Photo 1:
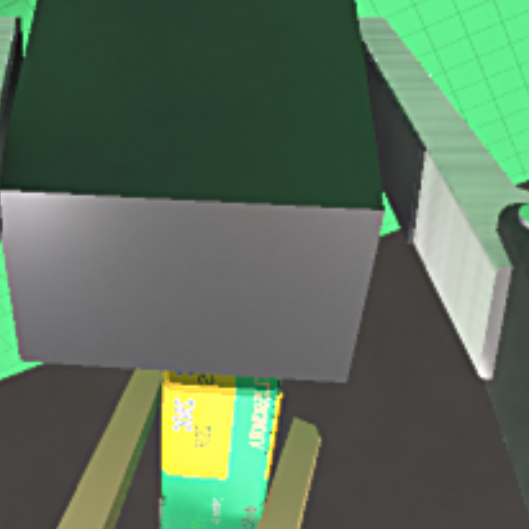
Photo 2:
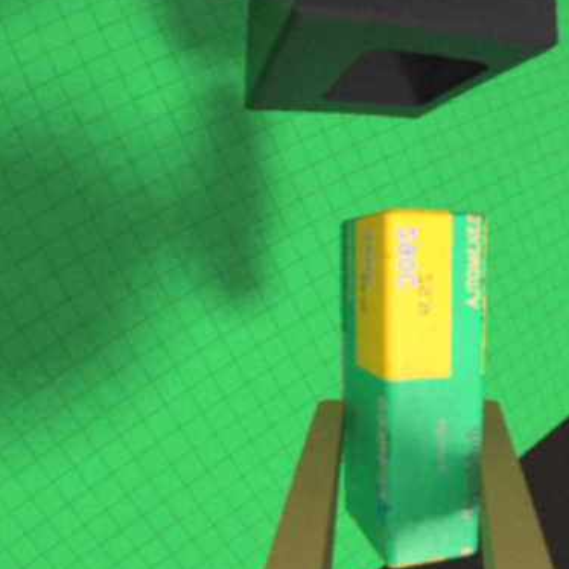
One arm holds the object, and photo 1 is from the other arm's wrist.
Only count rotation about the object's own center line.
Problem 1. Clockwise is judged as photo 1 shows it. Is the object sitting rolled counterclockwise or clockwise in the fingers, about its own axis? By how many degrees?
counterclockwise, 21°

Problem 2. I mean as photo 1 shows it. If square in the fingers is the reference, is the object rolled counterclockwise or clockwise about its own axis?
counterclockwise

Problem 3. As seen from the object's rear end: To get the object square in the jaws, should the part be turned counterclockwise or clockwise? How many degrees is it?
counterclockwise, 21°
